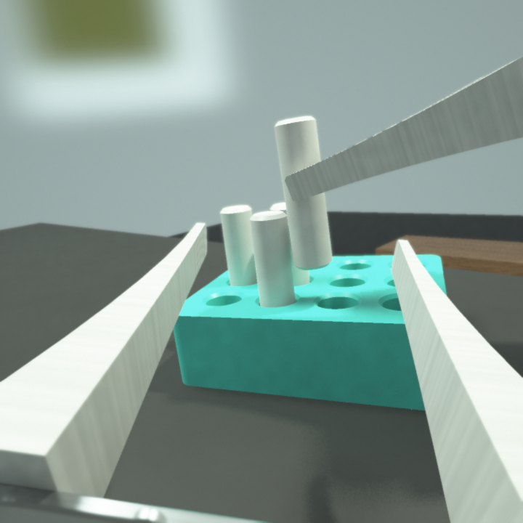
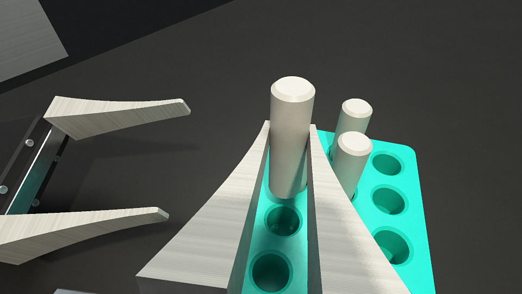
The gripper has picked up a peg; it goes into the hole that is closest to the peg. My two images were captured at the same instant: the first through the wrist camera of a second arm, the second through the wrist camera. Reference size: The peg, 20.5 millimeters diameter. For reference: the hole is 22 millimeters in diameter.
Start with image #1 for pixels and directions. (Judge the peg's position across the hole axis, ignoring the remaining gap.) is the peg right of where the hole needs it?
no

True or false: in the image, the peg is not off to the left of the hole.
False

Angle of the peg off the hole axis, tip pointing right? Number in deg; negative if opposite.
3

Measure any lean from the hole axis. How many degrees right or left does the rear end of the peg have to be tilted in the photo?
3° right.

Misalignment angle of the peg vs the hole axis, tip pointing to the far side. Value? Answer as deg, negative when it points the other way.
0
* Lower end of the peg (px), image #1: (313, 265)
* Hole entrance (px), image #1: (337, 300)
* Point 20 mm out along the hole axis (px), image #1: (334, 264)
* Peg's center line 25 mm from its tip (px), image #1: (307, 219)
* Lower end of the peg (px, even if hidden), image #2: (284, 187)
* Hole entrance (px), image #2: (283, 219)
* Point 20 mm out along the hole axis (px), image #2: (284, 203)
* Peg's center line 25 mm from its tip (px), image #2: (286, 160)
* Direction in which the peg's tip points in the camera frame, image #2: [0.00, 0.72, 0.69]
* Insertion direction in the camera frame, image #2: [0.00, 0.69, 0.72]
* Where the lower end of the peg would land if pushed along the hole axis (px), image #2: (282, 204)
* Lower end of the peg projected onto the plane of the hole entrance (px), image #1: (316, 301)

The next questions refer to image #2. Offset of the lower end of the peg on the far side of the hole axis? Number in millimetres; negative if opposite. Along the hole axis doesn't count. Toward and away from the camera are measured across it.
11.1

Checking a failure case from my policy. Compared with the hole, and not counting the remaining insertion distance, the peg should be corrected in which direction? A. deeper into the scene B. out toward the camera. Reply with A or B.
B
